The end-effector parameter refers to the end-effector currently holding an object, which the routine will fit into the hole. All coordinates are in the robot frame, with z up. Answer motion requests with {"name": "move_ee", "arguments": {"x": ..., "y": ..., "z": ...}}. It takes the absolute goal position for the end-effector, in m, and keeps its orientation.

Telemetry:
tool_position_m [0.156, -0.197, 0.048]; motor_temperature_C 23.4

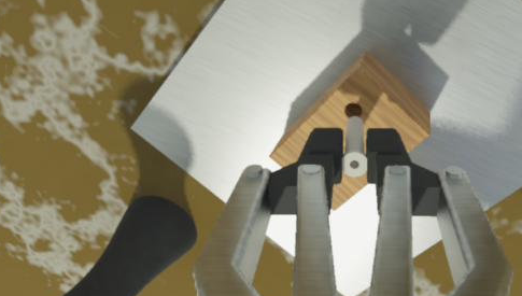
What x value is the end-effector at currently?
0.156
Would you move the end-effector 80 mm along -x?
{"name": "move_ee", "arguments": {"x": 0.076, "y": -0.197, "z": 0.048}}
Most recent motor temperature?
23.4 C
